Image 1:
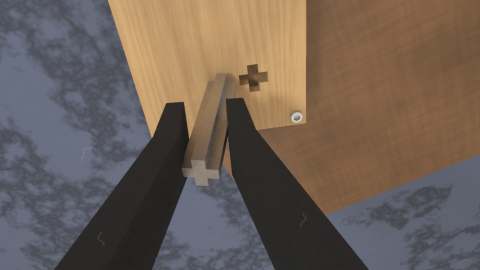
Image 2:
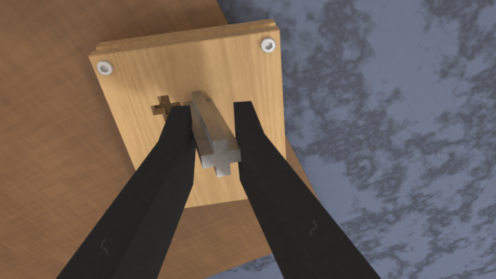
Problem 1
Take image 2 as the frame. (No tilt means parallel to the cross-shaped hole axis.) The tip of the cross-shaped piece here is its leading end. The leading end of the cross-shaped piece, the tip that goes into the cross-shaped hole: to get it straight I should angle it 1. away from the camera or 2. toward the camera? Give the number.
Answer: 2

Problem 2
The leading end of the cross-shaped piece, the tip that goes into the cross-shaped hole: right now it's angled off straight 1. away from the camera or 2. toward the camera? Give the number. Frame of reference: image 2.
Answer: 1

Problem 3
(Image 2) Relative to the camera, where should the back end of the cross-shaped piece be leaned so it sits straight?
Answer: Away from the camera

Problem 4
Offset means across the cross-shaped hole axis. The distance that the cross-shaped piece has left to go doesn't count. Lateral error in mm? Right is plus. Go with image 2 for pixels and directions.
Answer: 14.2 mm

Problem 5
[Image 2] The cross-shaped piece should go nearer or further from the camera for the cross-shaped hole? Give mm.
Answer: Further, 5.8 mm.

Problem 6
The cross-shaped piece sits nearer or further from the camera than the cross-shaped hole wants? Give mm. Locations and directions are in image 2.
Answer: Nearer, 5.8 mm.

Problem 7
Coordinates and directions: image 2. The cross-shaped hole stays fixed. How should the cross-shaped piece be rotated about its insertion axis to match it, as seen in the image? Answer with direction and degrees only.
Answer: counterclockwise 5 degrees

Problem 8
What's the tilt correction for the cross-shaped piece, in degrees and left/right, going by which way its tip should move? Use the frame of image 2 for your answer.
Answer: 8° right
